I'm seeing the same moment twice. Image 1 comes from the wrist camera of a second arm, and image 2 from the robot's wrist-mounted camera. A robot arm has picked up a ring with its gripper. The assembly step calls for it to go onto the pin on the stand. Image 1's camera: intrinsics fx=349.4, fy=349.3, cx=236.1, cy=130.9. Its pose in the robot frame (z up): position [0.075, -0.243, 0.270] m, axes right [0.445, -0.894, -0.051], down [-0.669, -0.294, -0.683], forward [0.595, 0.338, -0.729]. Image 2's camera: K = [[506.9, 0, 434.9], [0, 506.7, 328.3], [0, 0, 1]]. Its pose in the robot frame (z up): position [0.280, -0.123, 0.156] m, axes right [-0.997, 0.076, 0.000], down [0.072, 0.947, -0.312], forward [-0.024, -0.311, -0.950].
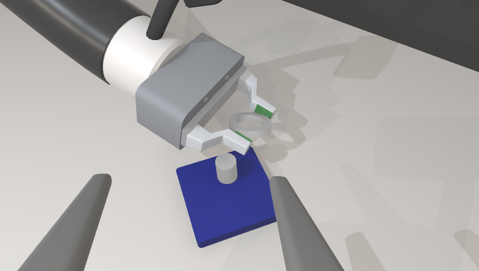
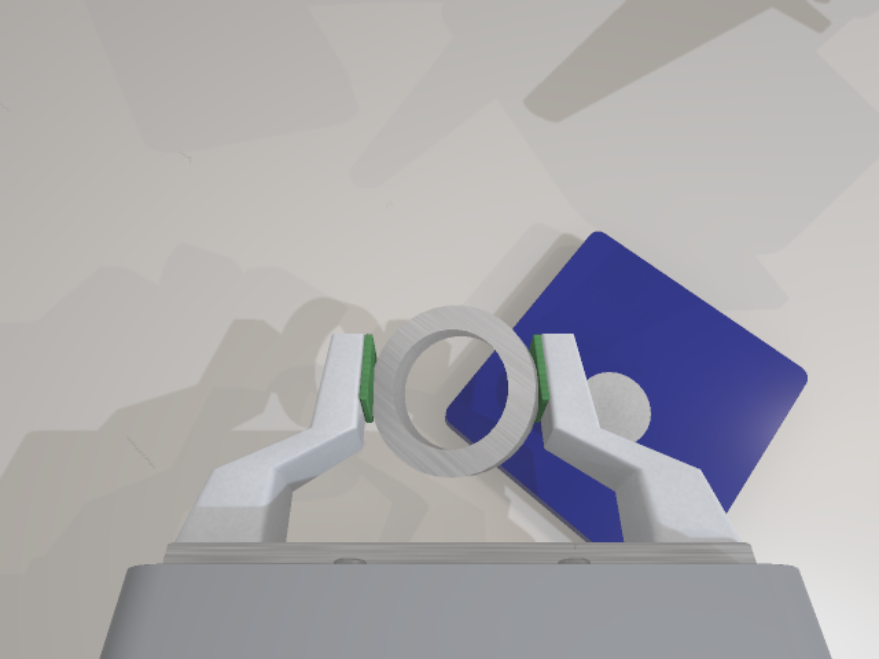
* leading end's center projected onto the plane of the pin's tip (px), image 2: [456, 397]

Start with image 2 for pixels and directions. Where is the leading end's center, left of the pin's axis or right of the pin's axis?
left

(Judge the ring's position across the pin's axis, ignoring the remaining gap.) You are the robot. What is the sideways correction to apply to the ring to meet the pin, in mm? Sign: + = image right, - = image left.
+39 mm
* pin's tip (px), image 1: [225, 161]
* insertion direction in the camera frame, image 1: [0.05, 0.68, 0.73]
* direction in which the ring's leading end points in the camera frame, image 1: [-0.06, 0.88, 0.48]
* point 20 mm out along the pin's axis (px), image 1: [223, 146]
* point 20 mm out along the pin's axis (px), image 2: [645, 393]
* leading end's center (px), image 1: [250, 128]

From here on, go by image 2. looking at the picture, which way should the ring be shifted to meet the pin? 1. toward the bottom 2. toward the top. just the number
1

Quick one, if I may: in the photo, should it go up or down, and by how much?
Down, 3 mm
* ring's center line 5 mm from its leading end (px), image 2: [451, 389]
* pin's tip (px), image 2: [613, 408]
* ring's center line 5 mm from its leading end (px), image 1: [250, 123]
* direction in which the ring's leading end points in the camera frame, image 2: [0.32, 0.23, 0.92]
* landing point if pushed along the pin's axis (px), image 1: [250, 133]

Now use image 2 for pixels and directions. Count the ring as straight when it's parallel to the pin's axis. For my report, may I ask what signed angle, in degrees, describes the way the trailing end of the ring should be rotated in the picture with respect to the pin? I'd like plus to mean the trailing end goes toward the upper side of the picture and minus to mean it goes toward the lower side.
+4°

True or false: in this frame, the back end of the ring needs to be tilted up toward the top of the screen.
True

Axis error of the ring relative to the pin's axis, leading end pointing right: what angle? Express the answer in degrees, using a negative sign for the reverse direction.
19

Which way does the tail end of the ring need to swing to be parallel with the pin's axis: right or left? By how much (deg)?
right, 19°
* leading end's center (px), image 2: [457, 391]

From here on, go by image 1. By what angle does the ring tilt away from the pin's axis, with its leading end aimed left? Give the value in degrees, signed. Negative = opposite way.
7

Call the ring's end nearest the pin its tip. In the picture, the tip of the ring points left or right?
left

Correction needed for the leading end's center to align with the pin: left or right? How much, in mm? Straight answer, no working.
left, 24 mm

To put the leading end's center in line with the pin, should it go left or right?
left
